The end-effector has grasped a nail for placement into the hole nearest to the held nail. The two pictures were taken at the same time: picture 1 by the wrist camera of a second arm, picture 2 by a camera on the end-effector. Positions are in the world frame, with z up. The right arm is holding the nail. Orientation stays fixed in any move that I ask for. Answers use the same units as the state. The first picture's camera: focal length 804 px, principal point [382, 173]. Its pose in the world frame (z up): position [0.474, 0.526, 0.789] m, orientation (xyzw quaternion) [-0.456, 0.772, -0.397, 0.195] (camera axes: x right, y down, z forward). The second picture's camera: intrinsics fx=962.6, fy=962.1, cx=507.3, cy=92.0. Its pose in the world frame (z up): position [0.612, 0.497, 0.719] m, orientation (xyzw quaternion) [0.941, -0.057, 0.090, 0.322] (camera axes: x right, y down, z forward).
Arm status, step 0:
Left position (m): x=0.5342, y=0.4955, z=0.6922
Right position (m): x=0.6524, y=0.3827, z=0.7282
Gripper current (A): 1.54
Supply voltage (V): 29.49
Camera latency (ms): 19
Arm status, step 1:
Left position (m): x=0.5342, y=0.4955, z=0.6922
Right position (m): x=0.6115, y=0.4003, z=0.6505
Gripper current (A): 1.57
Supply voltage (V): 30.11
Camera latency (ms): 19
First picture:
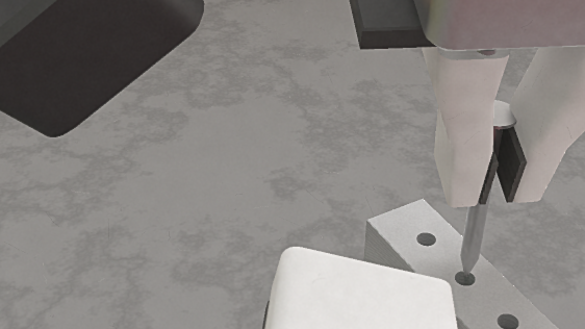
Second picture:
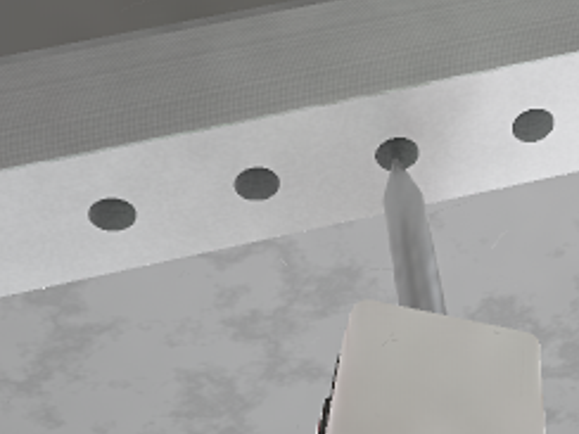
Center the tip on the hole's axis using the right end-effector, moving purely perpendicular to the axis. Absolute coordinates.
x=0.6119, y=0.4003, z=0.6505
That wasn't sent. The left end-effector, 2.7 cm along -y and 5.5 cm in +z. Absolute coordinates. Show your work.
Now at x=0.5342, y=0.4955, z=0.6922
Move by x=0.0000, y=-0.0270, z=0.0550
x: 0.5342 + 0.0000 = 0.5342
y: 0.4955 - 0.0270 = 0.4685
z: 0.6922 + 0.0550 = 0.7472
=> x=0.5342, y=0.4685, z=0.7472
